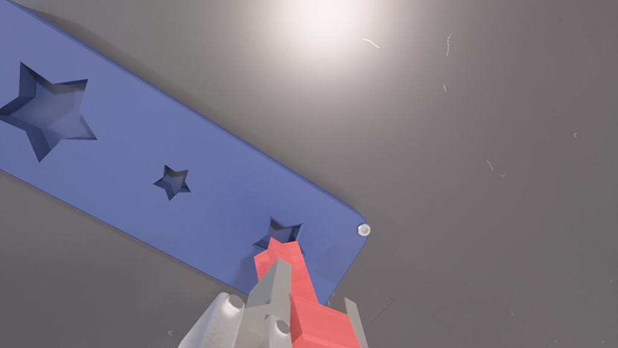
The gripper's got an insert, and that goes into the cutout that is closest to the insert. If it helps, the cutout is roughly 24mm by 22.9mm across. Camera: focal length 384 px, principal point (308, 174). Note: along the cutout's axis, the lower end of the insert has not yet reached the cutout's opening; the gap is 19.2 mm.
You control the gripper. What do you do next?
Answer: Tilt the insert's back end 22° closer to the camera, pivoting on its tip. Roll it 3° counterclockwise, as seen from its back end. Shift the insert 2.7 mm right and 2.8 mm farther from the camera. Then slide it straight in.
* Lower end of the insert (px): (277, 253)
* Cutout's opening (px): (281, 242)
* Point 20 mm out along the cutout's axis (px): (285, 258)
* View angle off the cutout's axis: 21°
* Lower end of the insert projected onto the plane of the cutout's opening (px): (274, 238)
